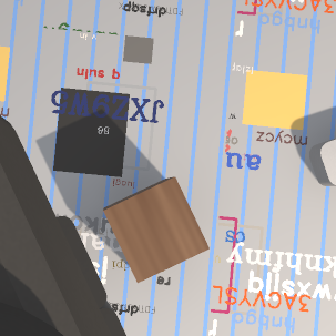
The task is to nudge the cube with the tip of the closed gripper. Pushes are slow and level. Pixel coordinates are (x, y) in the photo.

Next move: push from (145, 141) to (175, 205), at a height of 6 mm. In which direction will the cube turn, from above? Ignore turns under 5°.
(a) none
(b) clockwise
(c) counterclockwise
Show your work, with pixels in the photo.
In the photo, it goes mostly down.
The center of mass is at (152, 226).
The push's line passes right of the center of mass.
Pushing down, right of the center of mass, turns it clockwise.
Answer: b
